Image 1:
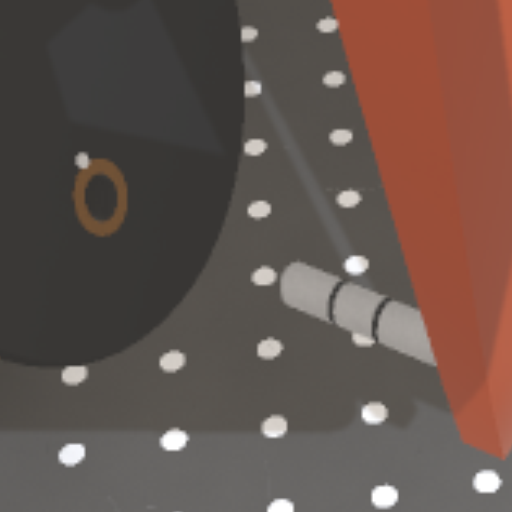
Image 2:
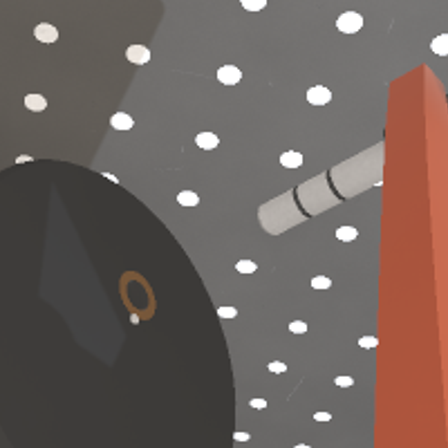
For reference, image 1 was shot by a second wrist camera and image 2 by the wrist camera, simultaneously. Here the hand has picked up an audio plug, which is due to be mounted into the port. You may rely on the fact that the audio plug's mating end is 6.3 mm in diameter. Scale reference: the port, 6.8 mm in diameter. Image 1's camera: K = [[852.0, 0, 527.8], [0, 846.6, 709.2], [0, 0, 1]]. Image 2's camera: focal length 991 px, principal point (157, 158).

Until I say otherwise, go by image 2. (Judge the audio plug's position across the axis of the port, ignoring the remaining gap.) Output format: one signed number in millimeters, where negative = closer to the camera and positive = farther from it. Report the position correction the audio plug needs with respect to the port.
-2
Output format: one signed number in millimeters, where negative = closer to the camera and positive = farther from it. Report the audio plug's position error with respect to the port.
2
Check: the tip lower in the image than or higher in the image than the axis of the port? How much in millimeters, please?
Higher, 2 mm
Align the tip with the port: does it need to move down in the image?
Yes
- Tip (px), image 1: (288, 281)
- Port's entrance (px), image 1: (101, 197)
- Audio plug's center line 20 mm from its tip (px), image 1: (403, 328)
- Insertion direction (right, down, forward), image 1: [-0.89, -0.42, 0.16]
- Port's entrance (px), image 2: (137, 295)
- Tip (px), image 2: (264, 222)
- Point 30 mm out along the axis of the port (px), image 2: (250, 238)
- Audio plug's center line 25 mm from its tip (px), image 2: (375, 164)
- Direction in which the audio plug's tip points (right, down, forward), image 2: [-0.73, 0.44, 0.51]
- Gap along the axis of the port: 34 mm
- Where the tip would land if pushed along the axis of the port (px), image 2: (138, 286)
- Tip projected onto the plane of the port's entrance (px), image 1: (108, 210)
